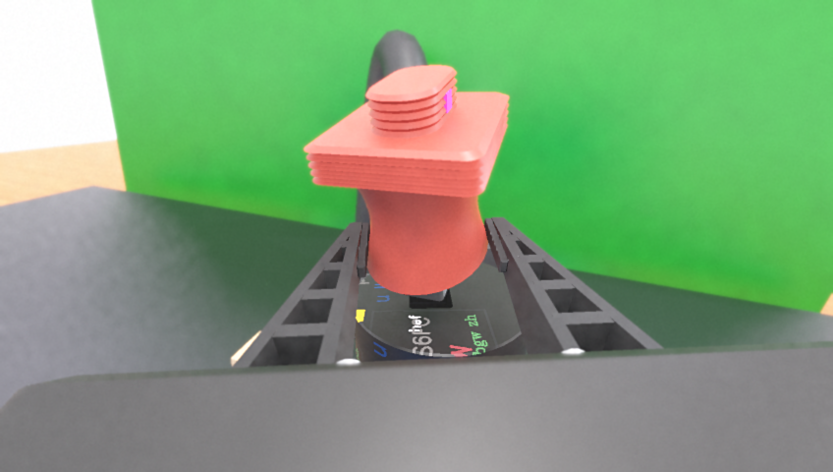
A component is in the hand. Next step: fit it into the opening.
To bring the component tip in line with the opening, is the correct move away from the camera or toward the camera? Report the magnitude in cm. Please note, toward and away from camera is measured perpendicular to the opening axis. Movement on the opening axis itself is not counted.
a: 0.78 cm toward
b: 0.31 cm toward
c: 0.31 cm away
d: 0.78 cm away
c
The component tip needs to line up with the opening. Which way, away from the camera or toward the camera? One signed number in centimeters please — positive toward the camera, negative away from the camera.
-0.31
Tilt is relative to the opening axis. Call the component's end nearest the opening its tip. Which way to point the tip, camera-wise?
Toward the camera.
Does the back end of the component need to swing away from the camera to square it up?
Yes
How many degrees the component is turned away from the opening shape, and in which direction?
20° clockwise
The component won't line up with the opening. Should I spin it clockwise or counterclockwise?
Spin it 20° counterclockwise.
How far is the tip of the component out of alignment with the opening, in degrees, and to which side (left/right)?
4 degrees, right
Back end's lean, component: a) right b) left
b
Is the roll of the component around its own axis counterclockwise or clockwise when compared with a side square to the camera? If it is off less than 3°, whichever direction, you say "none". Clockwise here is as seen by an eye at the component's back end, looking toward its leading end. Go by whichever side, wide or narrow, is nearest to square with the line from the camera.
Clockwise
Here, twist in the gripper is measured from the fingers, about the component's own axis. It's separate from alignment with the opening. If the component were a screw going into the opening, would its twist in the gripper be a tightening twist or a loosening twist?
It would be a tightening twist of 21 degrees.
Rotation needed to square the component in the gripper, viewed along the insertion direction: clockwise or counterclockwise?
Counterclockwise
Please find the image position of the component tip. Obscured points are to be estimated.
(430, 278)
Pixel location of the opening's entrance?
(429, 291)
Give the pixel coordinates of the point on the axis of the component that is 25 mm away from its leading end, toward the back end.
(425, 221)
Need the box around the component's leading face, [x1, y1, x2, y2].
[402, 257, 456, 301]
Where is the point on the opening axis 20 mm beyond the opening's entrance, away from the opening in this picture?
(430, 244)
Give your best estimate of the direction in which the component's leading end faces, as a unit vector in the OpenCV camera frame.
[0.09, 0.82, 0.57]
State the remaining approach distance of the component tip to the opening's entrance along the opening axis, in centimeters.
0.78 cm
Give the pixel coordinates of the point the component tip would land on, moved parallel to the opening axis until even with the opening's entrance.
(430, 295)
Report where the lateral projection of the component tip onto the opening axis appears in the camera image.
(429, 273)
